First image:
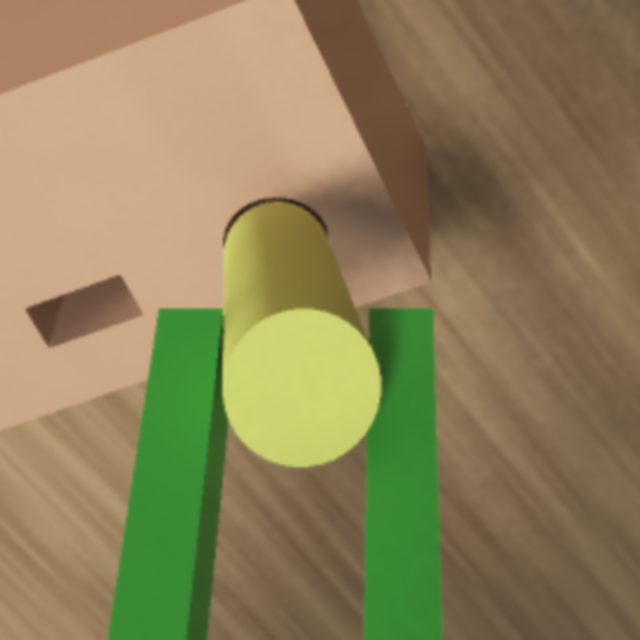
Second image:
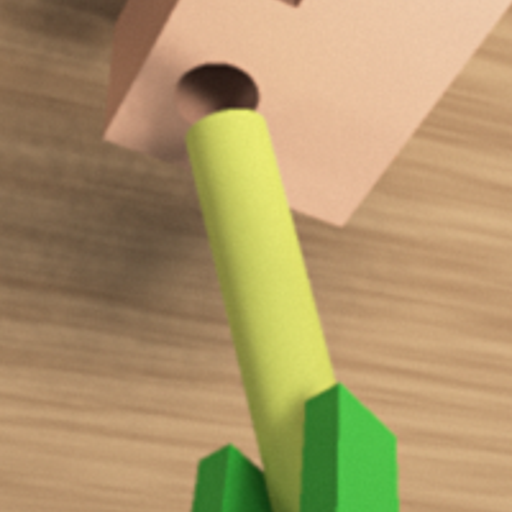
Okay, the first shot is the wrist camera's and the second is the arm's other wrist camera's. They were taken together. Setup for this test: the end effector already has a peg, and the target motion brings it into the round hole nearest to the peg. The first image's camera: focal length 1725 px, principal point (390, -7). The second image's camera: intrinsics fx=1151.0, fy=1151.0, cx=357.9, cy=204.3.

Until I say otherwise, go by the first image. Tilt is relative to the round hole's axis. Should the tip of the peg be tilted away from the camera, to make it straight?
No

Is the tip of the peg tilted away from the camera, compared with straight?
Yes

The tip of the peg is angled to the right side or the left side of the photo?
It is angled to the left side.

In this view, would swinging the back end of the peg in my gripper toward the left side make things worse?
No

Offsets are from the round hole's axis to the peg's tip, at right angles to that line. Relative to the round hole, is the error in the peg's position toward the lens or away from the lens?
Toward the lens
